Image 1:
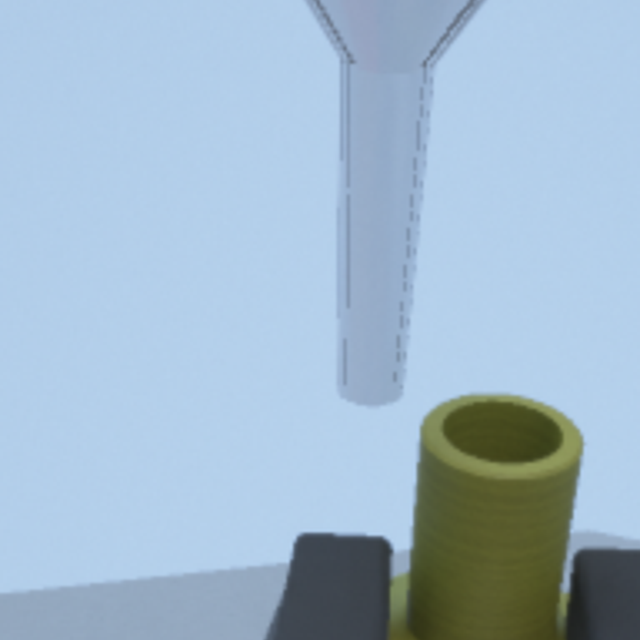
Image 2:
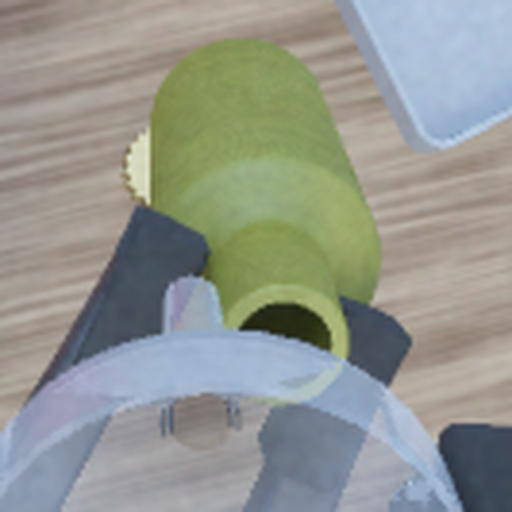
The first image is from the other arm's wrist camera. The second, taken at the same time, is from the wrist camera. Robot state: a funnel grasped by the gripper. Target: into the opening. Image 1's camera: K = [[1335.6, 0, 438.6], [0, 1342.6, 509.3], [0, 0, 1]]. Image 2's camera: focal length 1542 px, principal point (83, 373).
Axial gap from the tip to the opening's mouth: 0.0026 m
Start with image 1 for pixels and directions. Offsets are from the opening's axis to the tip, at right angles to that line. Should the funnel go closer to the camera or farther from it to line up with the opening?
Closer
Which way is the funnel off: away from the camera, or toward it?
away
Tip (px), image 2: (191, 301)
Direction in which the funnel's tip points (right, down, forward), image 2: [0.03, -0.42, 0.91]
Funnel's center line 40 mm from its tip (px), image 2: (203, 462)
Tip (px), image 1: (370, 390)
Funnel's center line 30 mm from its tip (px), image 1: (386, 77)
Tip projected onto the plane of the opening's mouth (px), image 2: (191, 293)
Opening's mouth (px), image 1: (502, 431)
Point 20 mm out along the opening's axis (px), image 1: (525, 237)
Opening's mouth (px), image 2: (282, 347)
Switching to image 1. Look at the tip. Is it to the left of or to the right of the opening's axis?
Left
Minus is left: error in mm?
-13.2 mm
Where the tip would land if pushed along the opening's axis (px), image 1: (368, 413)
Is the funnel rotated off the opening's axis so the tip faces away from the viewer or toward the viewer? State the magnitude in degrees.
0°
